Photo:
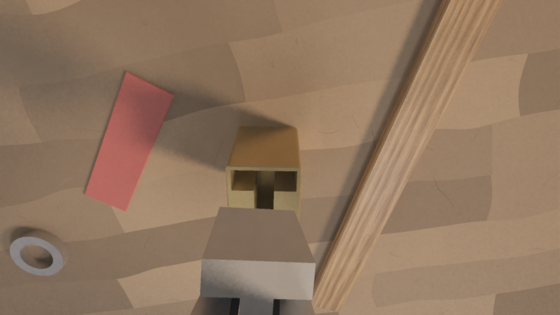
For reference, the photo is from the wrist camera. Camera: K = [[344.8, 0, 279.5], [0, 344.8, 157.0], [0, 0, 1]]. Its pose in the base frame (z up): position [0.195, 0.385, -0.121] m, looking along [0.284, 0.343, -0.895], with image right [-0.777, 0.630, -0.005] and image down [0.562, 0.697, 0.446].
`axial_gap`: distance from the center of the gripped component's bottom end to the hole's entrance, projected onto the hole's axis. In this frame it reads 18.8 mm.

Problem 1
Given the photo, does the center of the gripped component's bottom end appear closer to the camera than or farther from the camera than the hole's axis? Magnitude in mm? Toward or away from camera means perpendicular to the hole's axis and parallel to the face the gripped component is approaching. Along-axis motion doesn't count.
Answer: farther, 3.3 mm

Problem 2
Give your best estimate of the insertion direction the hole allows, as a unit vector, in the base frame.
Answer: [0.00, 0.00, -1.00]

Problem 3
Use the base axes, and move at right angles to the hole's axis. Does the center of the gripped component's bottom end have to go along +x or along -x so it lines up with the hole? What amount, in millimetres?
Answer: -x, 3.3 mm

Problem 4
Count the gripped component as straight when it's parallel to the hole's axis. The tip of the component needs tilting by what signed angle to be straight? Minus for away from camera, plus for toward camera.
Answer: +18.9°

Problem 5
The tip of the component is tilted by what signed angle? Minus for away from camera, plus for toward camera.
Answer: -18.9°

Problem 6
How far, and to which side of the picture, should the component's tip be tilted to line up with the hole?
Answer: 2.7° to the right

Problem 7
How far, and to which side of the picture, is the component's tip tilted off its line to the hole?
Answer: 2.7° to the left

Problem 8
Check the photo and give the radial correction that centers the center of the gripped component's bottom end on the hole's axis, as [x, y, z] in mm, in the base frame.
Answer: [-3.3, -1.3, 0.0]

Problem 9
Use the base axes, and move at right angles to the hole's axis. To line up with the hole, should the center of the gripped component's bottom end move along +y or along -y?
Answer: -y

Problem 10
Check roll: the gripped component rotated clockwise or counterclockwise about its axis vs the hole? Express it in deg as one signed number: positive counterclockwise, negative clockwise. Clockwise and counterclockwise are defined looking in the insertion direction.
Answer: -3.9

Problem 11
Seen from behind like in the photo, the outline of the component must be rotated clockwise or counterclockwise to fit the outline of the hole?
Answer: counterclockwise

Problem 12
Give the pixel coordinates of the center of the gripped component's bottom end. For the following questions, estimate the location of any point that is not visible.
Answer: [254, 244]

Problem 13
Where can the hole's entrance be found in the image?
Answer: [263, 198]

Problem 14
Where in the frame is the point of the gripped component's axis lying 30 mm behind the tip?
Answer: [255, 301]

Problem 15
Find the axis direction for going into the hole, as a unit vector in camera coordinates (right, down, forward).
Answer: [0.00, -0.45, 0.90]

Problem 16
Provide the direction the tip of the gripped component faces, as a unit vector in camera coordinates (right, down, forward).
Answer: [-0.08, -0.14, 0.99]

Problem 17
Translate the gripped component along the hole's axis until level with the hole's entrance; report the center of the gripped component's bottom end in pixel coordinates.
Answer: [258, 206]
